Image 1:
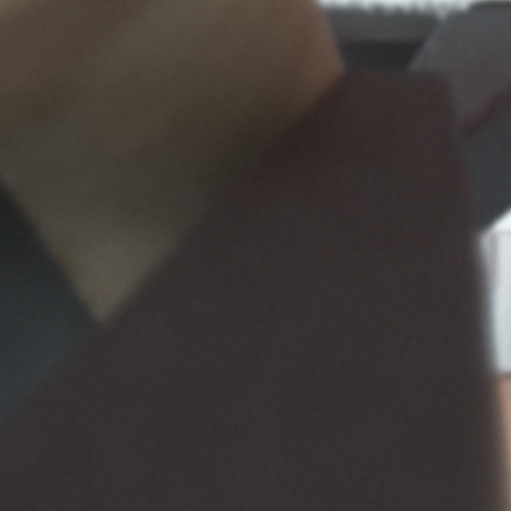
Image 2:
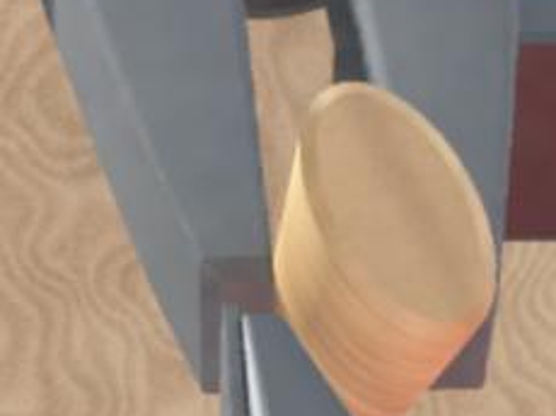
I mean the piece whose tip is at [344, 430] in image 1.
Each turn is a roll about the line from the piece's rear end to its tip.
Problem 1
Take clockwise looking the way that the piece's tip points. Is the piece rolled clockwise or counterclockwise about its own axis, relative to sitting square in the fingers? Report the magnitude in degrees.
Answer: 25 degrees clockwise
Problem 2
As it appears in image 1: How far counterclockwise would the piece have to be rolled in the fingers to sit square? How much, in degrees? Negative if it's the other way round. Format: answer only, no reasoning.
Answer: 25
